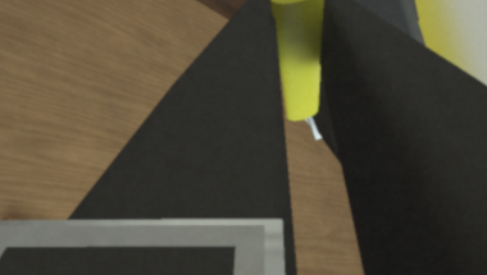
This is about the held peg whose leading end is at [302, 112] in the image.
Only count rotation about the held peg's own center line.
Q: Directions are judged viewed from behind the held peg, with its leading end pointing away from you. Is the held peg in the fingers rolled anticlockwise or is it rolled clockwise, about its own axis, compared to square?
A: anticlockwise
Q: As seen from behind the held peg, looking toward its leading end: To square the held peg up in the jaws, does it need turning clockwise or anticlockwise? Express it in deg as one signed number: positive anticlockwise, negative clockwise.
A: -15
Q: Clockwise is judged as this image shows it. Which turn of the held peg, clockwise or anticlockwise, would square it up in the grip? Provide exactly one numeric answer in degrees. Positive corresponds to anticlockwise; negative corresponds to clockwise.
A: -15
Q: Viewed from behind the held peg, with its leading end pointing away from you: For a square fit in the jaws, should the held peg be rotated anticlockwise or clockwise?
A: clockwise
